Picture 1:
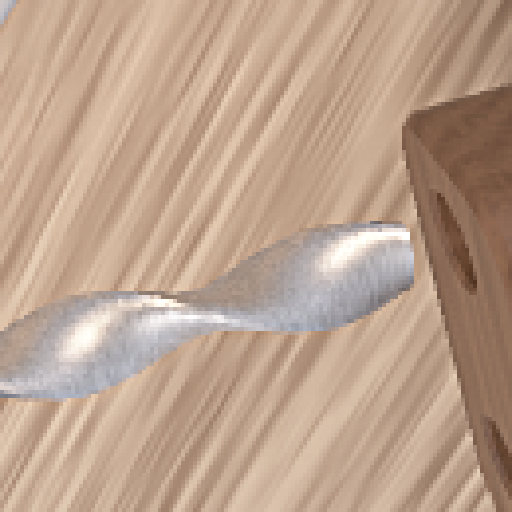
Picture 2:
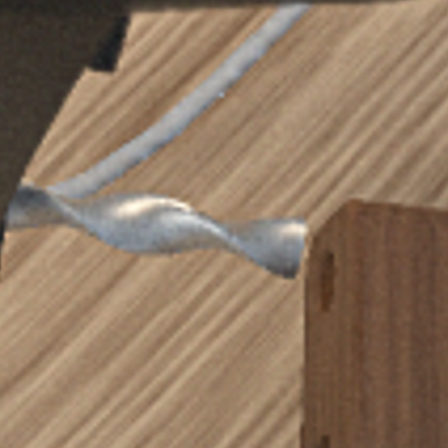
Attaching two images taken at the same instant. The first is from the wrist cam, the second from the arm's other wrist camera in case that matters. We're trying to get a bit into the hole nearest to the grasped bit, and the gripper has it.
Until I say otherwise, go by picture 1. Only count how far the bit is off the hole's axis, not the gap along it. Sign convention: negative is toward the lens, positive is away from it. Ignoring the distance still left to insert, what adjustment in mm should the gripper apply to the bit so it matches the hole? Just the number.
6.0
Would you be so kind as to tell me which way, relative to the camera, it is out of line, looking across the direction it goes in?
Toward the camera
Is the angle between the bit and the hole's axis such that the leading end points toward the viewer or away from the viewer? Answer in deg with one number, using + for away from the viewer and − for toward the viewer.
5.2
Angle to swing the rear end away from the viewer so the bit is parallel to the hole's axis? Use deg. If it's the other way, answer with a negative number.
5.2
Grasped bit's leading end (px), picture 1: (404, 256)
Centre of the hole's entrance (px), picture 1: (452, 240)
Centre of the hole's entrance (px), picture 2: (324, 281)
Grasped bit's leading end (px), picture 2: (299, 249)
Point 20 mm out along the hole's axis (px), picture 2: (203, 271)
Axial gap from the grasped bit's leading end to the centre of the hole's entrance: 5.7 mm
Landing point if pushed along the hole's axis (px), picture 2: (334, 252)
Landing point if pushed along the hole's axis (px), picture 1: (465, 239)
